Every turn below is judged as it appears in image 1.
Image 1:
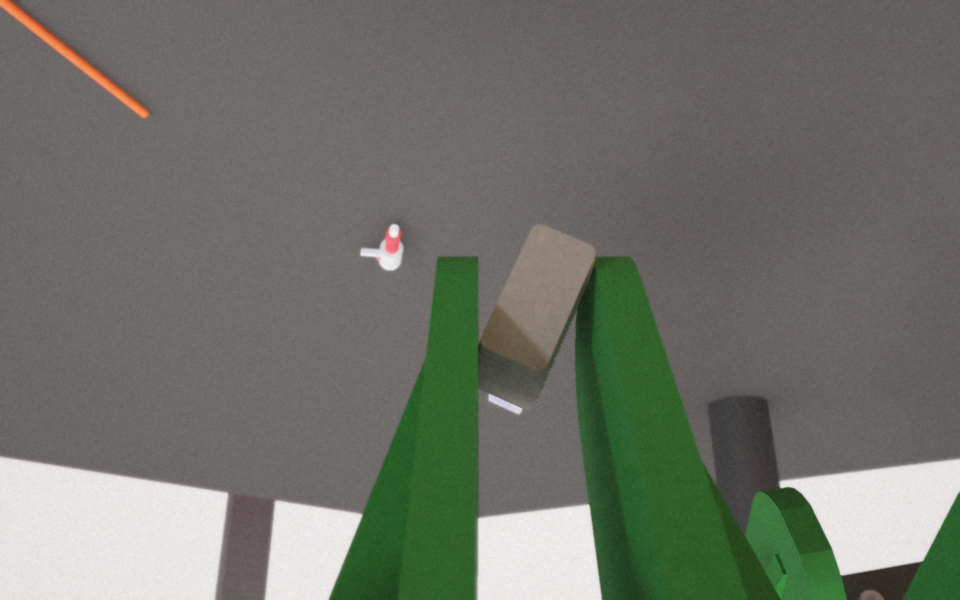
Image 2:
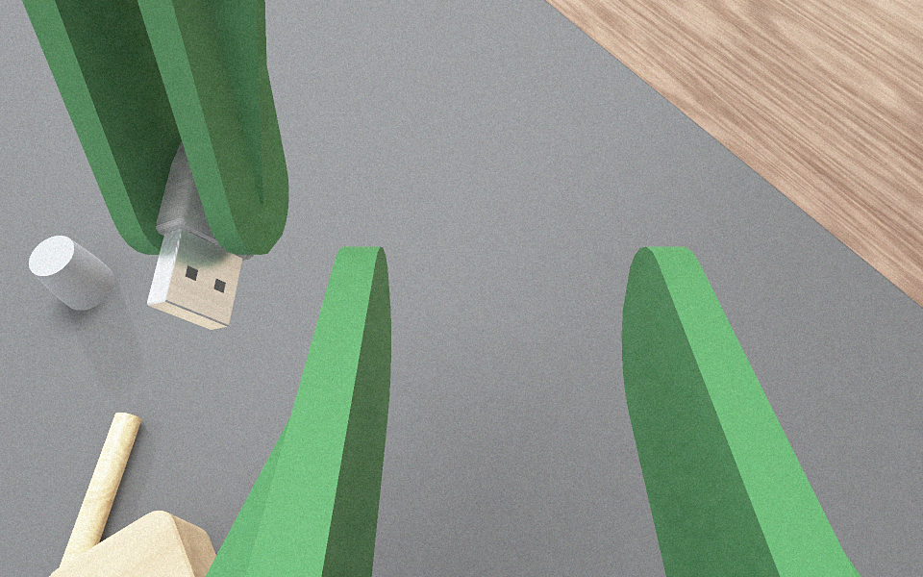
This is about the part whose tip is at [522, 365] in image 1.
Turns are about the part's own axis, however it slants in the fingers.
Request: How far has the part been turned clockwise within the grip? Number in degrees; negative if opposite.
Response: 24
